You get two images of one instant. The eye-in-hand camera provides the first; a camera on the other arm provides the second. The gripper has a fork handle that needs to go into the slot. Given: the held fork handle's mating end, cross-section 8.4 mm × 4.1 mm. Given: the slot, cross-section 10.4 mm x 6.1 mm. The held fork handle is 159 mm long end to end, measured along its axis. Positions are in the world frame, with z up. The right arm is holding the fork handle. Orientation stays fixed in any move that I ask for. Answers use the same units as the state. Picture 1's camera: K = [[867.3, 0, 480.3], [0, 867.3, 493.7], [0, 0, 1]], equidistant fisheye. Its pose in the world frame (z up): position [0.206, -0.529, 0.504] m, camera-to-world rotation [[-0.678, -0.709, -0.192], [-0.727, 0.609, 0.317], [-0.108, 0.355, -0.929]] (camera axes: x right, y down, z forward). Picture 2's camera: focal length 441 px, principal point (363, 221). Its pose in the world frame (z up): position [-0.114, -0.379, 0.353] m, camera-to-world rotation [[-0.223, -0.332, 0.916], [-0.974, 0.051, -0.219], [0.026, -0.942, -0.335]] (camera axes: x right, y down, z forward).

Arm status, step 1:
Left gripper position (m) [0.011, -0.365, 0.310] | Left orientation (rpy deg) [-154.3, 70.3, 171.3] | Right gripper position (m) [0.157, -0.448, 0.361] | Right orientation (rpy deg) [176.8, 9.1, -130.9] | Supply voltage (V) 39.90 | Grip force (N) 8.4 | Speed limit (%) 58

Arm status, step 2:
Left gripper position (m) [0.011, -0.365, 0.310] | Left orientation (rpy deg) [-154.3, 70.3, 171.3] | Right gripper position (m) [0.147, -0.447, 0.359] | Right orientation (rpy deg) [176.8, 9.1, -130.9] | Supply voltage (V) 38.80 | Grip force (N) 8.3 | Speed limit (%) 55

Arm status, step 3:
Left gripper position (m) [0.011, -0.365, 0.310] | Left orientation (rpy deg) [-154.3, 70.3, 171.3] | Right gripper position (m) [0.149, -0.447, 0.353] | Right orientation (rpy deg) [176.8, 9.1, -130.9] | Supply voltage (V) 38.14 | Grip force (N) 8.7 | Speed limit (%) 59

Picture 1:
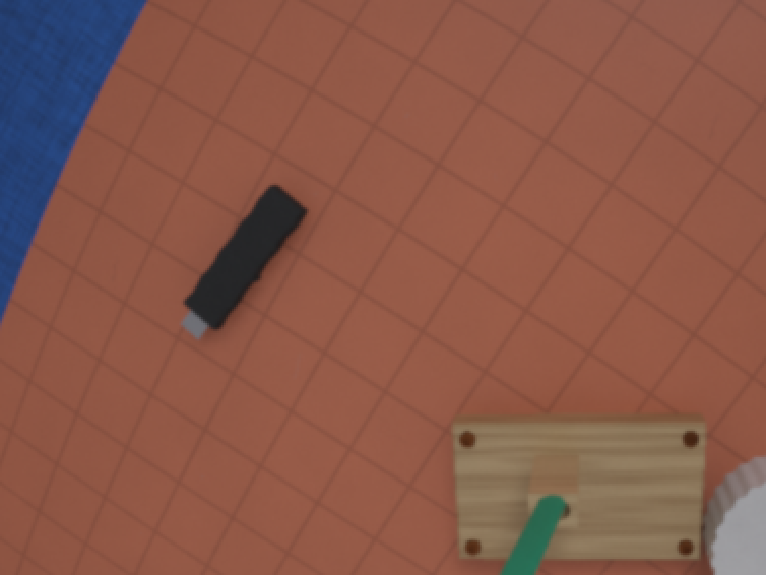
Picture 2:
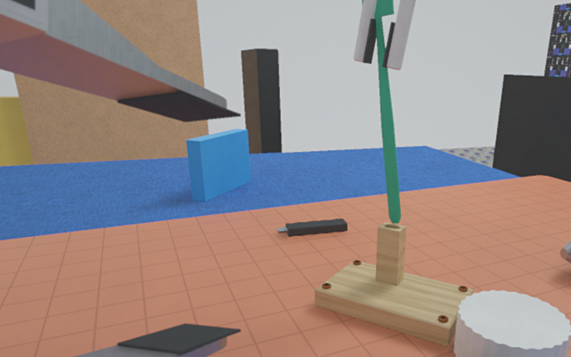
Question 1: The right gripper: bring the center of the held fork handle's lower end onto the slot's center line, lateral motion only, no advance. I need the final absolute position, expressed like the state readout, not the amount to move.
[0.146, -0.444, 0.353]

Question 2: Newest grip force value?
8.7 N
